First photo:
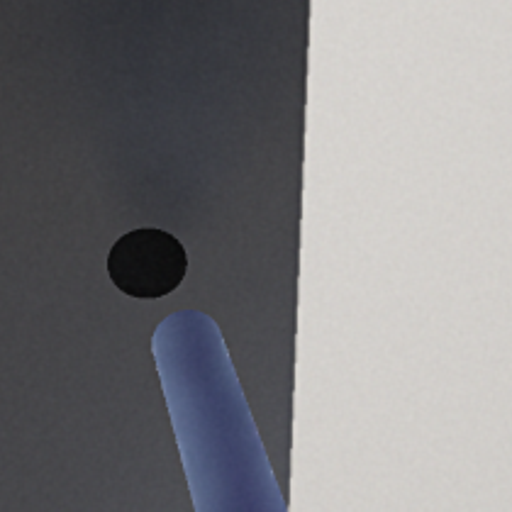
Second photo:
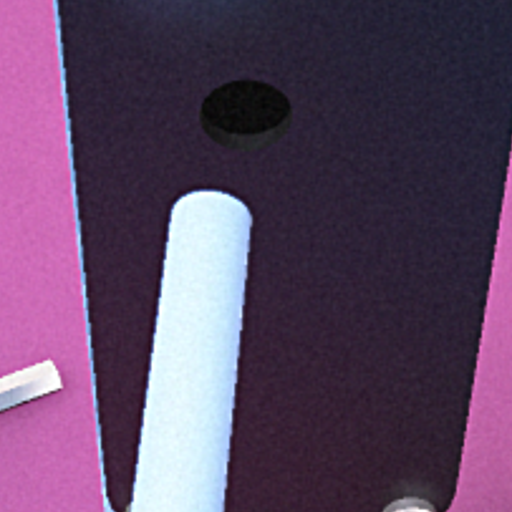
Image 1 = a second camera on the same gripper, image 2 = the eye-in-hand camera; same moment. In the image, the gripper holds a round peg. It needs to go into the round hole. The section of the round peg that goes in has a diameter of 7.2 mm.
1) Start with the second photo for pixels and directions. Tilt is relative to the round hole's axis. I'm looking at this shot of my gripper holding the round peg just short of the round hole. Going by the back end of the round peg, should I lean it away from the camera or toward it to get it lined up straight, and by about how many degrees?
Toward the camera, 5°

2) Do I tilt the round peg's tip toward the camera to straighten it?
No.

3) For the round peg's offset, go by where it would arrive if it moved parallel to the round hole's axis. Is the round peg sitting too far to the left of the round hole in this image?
Yes

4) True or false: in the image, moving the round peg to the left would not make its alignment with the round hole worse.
False

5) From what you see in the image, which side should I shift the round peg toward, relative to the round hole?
The right

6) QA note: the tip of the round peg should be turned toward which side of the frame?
Left
